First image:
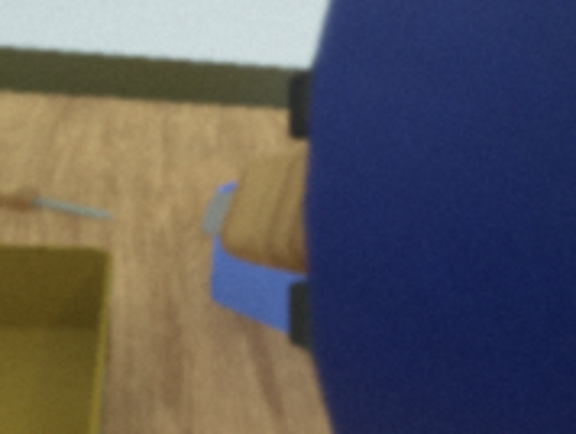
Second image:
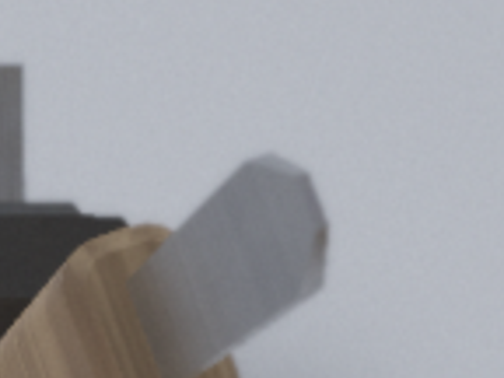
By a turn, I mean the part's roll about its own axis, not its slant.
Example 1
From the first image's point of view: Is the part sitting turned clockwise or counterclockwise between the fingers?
clockwise
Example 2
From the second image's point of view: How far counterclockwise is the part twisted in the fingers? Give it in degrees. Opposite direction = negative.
20
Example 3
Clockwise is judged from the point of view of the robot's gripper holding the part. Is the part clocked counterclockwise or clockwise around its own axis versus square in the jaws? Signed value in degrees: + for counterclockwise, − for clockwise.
-20
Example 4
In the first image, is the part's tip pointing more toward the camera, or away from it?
away
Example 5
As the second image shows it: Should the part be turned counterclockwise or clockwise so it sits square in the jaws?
clockwise
